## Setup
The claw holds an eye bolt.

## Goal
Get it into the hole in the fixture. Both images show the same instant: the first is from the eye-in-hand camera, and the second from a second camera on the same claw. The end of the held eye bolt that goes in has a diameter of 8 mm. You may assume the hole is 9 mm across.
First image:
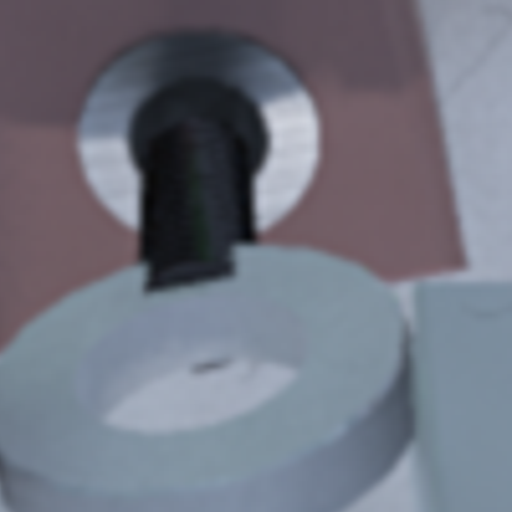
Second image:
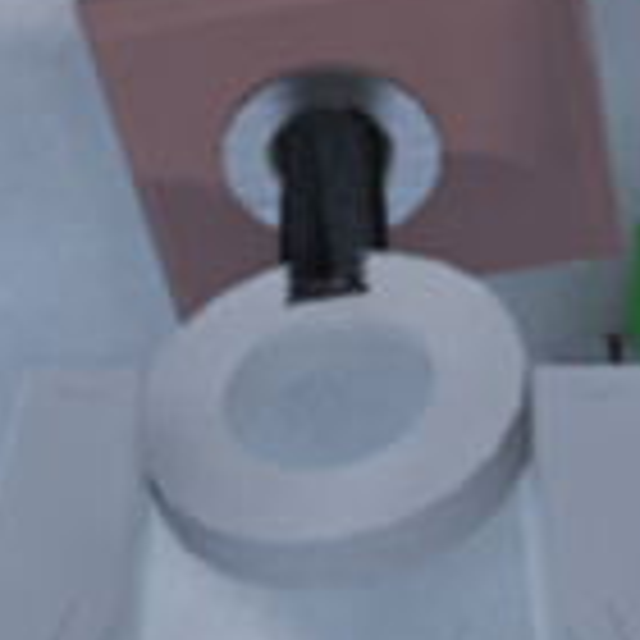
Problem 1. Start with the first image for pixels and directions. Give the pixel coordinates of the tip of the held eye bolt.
(196, 164)
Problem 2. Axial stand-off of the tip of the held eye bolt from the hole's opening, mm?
0 mm
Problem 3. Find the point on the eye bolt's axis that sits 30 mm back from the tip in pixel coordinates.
(200, 408)
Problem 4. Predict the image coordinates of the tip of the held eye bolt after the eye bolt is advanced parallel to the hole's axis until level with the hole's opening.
(196, 163)
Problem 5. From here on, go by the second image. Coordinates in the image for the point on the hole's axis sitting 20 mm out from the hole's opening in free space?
(333, 343)
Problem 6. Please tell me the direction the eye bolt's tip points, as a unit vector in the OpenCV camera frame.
[0.03, -0.56, 0.83]
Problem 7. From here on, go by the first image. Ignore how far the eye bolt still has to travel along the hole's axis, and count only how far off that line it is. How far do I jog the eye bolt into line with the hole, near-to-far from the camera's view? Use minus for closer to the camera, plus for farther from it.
-2 mm
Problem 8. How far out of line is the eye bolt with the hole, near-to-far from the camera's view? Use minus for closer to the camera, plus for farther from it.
+2 mm
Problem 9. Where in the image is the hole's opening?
(198, 140)
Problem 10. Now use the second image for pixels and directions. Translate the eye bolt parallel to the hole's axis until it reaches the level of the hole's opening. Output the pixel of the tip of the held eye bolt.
(332, 139)
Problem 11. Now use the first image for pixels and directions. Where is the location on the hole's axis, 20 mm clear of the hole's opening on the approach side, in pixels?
(200, 293)
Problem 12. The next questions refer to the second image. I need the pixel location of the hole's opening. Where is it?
(331, 157)
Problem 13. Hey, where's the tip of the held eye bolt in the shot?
(332, 140)
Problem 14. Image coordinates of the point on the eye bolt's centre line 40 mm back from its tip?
(337, 547)
